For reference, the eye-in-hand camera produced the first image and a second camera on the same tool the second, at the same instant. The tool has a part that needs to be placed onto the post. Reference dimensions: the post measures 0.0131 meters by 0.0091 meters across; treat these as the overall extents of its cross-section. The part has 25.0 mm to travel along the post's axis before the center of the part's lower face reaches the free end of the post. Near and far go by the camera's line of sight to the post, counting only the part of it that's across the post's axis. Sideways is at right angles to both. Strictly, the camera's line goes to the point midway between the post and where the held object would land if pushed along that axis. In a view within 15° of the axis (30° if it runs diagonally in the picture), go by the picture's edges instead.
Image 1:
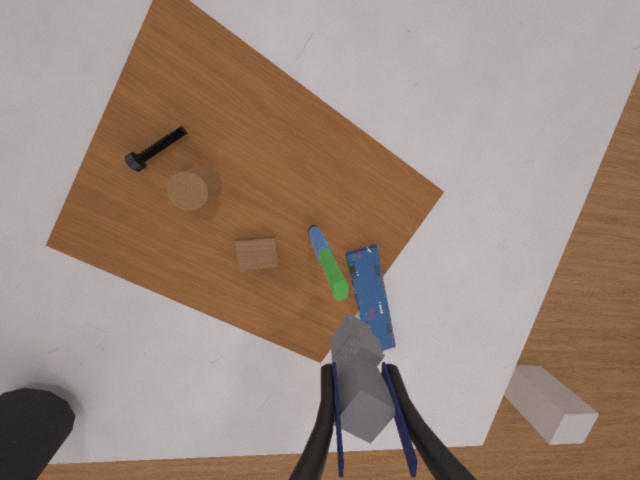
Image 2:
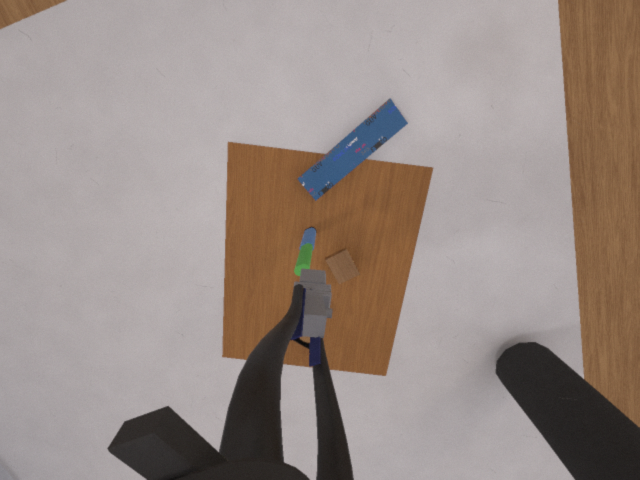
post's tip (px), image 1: (340, 290)
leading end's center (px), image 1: (350, 332)
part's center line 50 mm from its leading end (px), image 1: (365, 416)
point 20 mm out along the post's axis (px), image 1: (349, 308)
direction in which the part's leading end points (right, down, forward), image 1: [0.00, -0.26, 0.97]
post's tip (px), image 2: (301, 270)
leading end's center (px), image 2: (312, 277)
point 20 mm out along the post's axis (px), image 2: (299, 280)
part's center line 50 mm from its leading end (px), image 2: (310, 325)
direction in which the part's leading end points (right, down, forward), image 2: [0.00, -0.42, 0.91]
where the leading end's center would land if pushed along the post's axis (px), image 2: (314, 265)
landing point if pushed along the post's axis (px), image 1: (339, 306)
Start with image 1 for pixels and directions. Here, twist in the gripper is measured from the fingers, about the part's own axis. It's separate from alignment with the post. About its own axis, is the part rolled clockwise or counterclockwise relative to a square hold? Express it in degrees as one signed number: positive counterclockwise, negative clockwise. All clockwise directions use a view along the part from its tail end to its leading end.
-32
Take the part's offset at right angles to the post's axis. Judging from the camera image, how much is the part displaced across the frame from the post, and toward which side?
4 mm toward the left
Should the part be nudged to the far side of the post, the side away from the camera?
No
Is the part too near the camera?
No
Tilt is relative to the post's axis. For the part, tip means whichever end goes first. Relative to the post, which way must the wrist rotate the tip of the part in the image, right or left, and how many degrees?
Left, 7 degrees
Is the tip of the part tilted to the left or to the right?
The tip is tilted to the right.
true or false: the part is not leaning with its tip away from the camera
false
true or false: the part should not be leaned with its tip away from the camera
true
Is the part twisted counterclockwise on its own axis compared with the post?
no
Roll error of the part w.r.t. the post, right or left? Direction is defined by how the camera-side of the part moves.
right
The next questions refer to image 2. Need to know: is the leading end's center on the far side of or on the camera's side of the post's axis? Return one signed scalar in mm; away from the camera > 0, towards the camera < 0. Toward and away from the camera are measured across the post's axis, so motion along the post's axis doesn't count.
-6
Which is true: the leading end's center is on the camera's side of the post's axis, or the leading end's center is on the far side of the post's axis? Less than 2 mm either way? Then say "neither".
camera's side
